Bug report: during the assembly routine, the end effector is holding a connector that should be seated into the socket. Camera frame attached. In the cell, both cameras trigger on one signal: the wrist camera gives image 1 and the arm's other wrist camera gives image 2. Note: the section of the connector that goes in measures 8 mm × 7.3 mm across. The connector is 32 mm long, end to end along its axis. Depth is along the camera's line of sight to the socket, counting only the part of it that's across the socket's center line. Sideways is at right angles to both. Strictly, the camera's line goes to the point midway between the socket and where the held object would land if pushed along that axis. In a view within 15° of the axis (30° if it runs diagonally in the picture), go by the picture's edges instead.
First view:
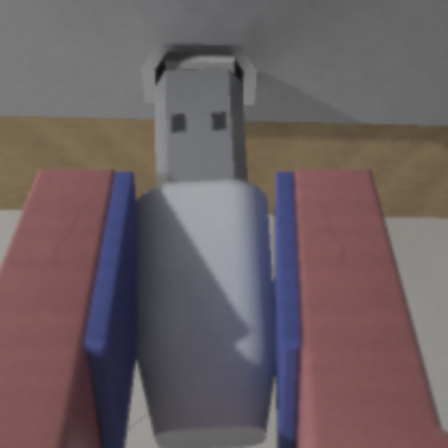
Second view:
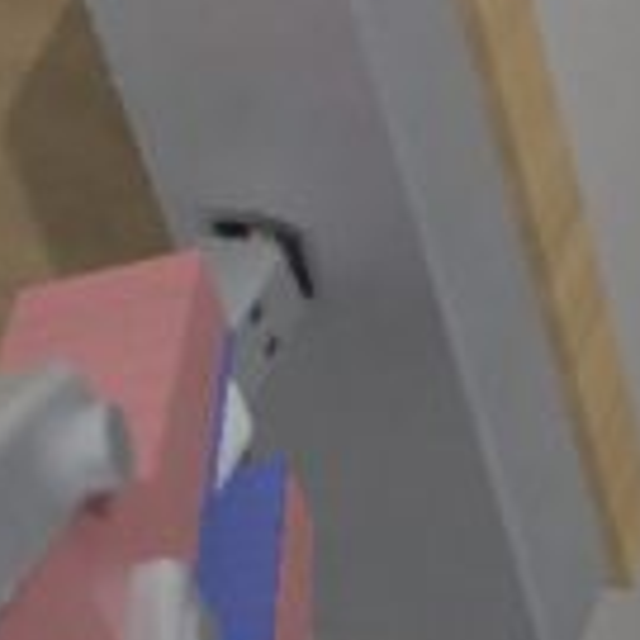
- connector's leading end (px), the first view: (199, 87)
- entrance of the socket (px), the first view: (199, 75)
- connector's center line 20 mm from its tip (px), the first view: (205, 293)
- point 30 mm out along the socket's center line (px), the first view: (188, 392)
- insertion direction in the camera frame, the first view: [0.00, -0.86, 0.51]
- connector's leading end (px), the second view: (257, 275)
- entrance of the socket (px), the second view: (265, 263)
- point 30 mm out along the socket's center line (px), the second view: (75, 546)
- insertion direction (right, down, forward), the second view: [0.38, -0.52, 0.76]
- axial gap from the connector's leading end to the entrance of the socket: 1.4 mm
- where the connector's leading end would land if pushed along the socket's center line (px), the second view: (265, 263)
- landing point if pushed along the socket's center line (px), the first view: (199, 75)
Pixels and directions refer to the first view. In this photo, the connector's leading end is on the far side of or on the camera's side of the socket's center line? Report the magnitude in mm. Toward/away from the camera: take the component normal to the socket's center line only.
0.0 mm
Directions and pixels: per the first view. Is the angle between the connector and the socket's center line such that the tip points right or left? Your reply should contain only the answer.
left
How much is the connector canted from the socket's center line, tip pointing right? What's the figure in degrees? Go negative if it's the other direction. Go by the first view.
-3
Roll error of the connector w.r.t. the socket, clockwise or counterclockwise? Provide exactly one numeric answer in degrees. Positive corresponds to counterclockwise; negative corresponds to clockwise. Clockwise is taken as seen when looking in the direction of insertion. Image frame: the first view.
3
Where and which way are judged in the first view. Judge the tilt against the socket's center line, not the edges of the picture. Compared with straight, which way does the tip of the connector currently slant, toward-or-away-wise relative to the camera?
Toward the camera
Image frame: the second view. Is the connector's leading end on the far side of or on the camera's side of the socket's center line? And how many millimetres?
0.0 mm
